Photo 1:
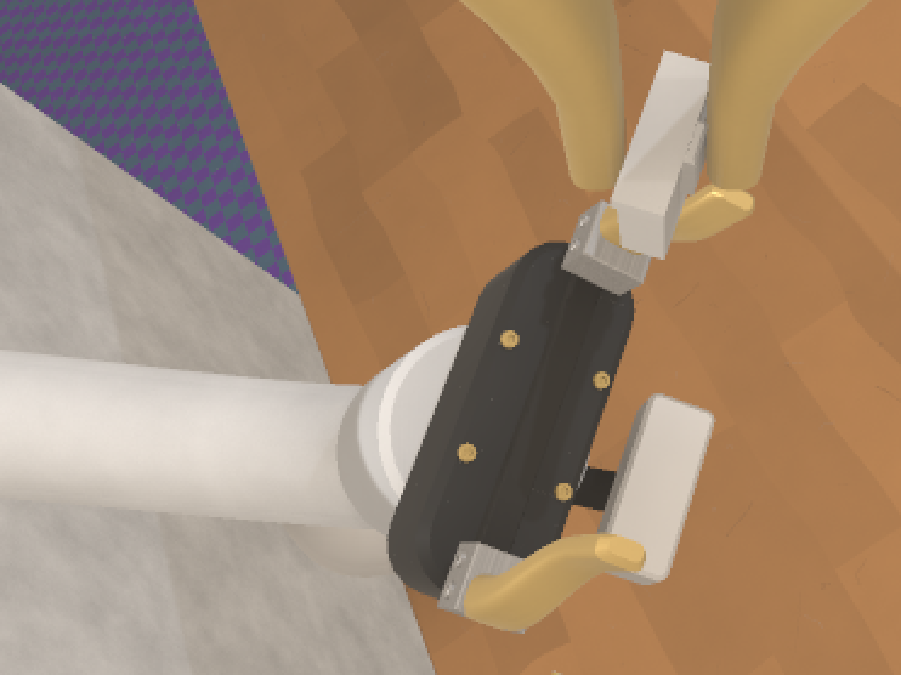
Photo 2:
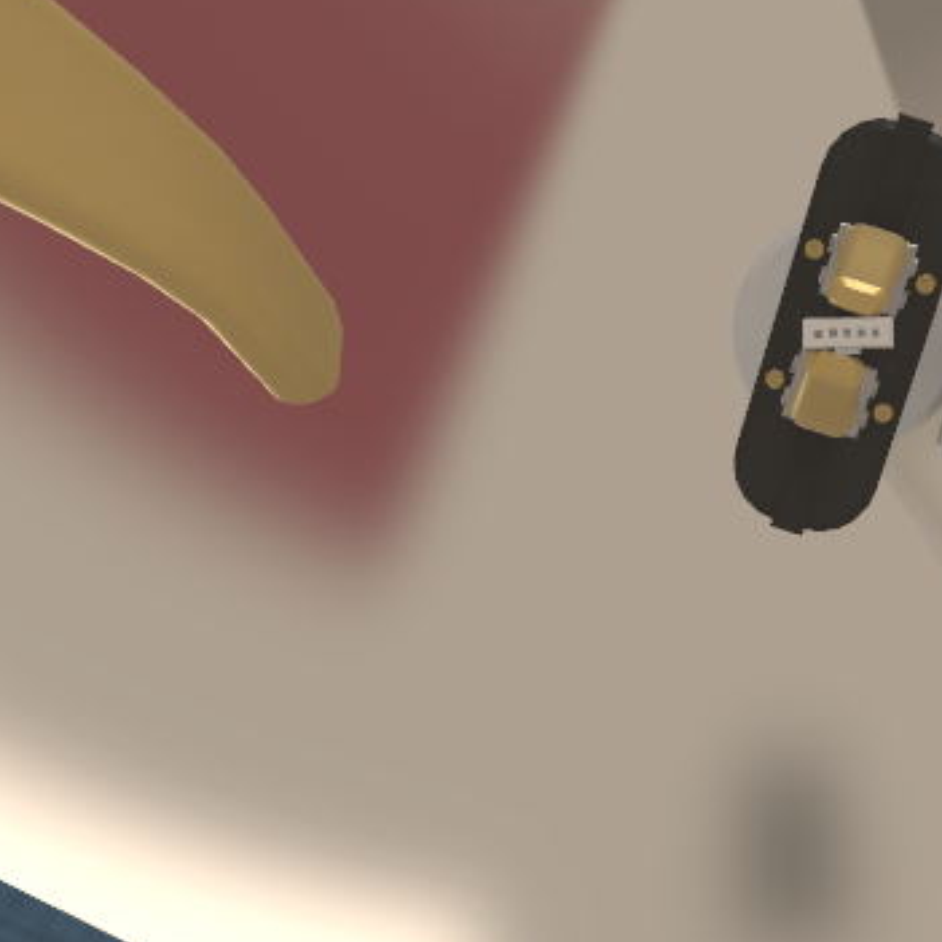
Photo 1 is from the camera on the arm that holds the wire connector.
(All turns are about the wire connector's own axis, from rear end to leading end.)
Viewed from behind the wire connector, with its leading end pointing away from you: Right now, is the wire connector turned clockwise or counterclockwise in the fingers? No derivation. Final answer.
Clockwise
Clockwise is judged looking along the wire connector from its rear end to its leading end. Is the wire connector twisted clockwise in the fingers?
Yes
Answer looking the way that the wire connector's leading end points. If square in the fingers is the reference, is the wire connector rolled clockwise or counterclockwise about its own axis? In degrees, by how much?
18° clockwise
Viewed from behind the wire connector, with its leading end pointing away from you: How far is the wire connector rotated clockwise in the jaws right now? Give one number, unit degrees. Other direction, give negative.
+18
